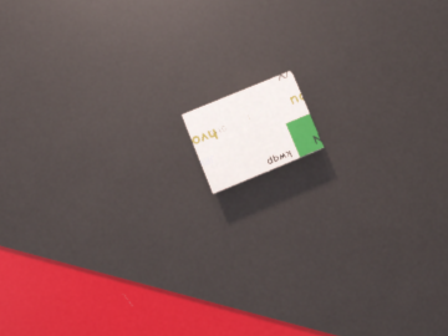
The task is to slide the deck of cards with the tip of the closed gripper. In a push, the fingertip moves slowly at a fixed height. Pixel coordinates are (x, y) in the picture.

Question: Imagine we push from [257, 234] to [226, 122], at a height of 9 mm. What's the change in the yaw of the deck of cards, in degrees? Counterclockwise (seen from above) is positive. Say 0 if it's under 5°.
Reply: -38

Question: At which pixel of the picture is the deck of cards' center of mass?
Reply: [253, 132]

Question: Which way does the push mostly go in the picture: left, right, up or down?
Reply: up
